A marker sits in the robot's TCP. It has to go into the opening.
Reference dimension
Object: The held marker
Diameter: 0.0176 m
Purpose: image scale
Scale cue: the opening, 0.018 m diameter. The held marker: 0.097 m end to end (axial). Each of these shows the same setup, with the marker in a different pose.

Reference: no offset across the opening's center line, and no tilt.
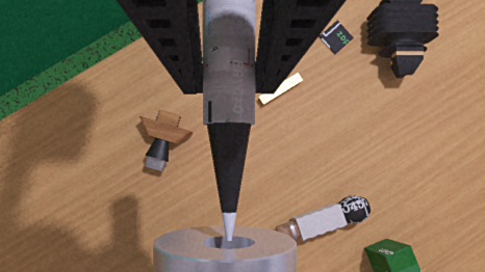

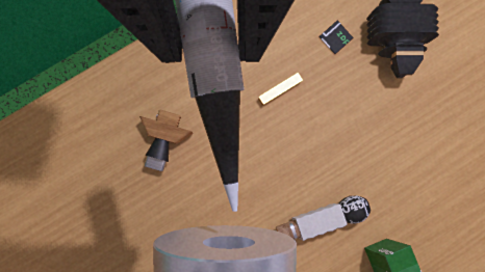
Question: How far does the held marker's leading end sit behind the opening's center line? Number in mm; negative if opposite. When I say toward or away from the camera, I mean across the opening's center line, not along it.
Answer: +0.9
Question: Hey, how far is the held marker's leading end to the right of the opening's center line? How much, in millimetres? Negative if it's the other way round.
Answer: +2.0
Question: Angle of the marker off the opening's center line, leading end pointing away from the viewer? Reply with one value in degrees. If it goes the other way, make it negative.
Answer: +6.2
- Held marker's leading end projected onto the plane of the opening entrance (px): (234, 241)
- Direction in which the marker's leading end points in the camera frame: [0.15, 0.97, 0.17]

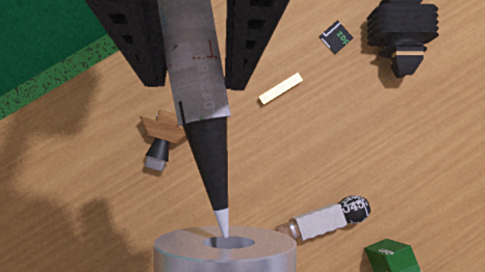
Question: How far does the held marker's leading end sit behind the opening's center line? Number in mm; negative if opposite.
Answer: -1.3
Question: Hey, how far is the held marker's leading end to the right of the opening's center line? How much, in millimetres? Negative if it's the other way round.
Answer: -1.1
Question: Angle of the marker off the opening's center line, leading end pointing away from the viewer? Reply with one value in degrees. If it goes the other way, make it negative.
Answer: +2.6
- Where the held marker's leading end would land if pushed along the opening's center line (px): (225, 242)
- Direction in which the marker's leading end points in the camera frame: [0.18, 0.98, 0.11]

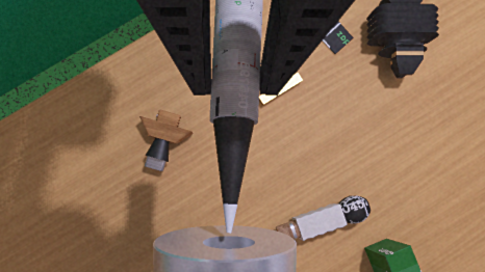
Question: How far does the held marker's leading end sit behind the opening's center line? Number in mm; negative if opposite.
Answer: +2.7
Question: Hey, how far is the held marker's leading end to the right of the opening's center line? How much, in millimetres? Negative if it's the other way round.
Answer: 0.0
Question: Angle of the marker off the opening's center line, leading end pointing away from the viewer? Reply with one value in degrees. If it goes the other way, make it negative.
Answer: -8.3
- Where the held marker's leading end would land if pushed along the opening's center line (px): (228, 240)
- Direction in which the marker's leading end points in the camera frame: [-0.05, 1.00, -0.07]

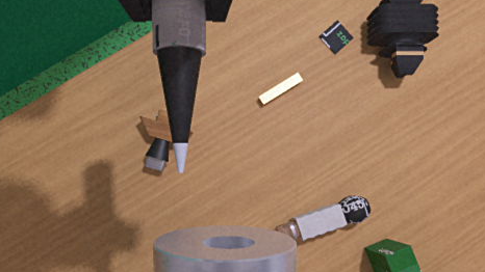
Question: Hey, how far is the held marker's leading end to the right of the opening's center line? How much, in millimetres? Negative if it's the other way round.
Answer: -16.5
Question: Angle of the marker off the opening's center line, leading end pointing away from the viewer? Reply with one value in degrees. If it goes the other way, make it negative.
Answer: 0.0
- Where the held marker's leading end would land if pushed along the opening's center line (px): (181, 242)
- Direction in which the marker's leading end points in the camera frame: [0.00, 1.00, 0.07]

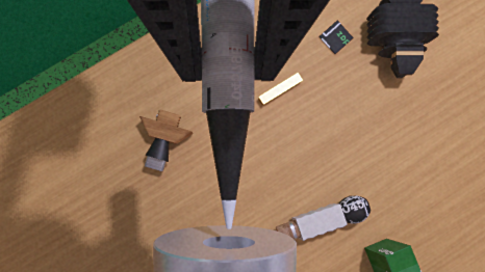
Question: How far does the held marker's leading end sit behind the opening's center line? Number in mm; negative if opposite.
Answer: 0.0
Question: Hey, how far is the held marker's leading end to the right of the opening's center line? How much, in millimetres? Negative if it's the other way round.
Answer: 0.0
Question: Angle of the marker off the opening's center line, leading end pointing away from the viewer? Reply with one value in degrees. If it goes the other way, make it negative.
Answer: 0.0
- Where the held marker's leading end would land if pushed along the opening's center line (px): (228, 241)
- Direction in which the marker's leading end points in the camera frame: [0.01, 1.00, 0.07]

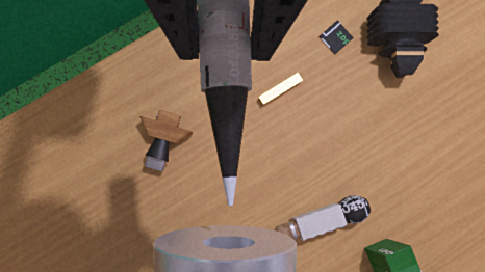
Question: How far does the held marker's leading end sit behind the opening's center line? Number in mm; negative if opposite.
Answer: +2.7
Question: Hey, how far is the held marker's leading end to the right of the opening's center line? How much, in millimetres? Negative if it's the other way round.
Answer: +0.5
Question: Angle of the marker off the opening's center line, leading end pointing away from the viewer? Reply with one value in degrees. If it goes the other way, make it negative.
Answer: -0.3
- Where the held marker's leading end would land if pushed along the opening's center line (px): (230, 240)
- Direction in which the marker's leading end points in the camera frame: [0.04, 1.00, 0.06]

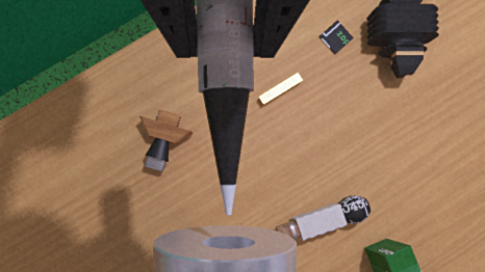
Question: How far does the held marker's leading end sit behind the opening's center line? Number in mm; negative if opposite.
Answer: -5.0
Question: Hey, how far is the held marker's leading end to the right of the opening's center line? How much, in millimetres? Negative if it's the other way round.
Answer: -0.1
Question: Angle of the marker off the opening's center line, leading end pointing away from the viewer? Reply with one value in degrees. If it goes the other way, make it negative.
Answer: +2.1
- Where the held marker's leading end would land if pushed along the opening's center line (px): (228, 245)
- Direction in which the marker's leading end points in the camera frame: [0.02, 0.99, 0.11]
